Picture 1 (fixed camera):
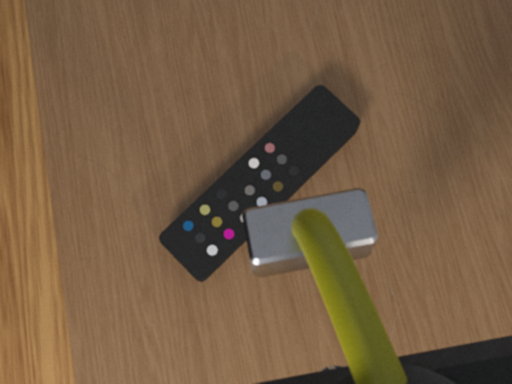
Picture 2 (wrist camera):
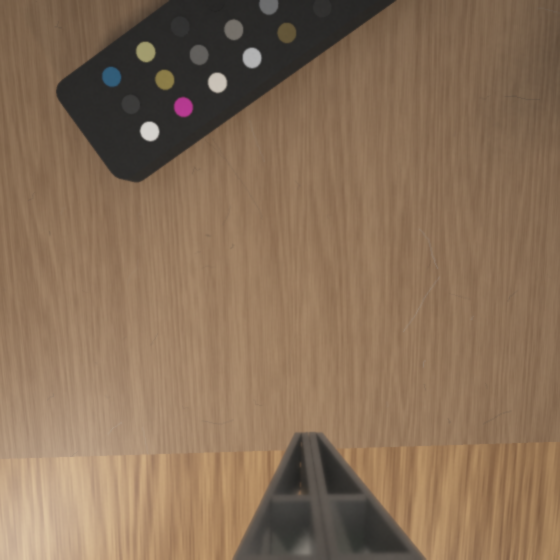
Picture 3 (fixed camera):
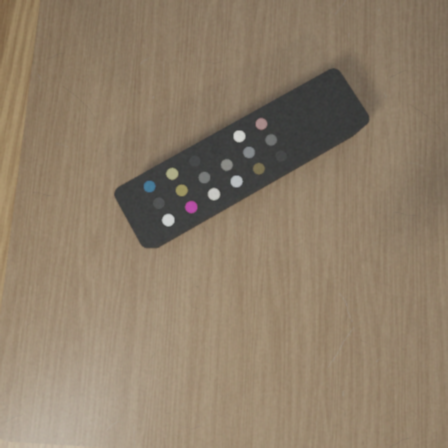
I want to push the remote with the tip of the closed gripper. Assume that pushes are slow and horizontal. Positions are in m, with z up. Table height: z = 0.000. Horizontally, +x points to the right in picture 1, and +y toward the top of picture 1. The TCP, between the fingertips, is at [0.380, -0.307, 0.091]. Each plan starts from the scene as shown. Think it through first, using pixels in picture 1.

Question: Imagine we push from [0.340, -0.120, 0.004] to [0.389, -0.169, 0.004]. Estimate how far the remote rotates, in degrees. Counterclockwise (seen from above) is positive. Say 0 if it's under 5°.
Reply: Center of mass: [261, 181]
Path: [259, 113] to [326, 177]
Looking along the push, its line passes 0.037 m left of the center of mass.
Pushing on the left turns it clockwise.
Answer: -39

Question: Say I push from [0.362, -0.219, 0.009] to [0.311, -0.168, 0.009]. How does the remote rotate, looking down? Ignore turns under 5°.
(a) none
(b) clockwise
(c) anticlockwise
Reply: Center of mass: [261, 181]
Path: [290, 244] to [219, 174]
Looking along the push, its line passes 0.018 m left of the center of mass.
Pushing on the left turns it clockwise.
Answer: b
